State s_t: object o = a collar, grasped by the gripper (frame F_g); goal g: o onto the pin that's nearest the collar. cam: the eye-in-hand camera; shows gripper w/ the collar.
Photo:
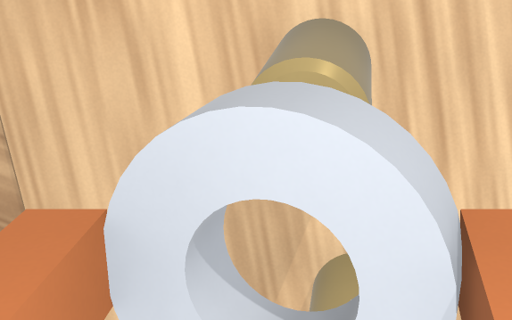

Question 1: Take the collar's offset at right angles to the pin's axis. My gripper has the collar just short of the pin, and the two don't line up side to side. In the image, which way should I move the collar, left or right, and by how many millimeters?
Left, 3.7 mm
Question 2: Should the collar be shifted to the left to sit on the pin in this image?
Yes
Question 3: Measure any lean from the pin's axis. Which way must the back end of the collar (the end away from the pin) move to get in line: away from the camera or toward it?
Toward it
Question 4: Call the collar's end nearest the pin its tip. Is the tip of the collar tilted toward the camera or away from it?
toward
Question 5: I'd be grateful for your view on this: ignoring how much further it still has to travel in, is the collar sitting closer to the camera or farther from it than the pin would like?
farther
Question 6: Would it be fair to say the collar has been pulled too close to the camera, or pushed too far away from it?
pushed
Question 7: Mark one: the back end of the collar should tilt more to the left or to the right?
right
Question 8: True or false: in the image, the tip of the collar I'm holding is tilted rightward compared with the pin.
True
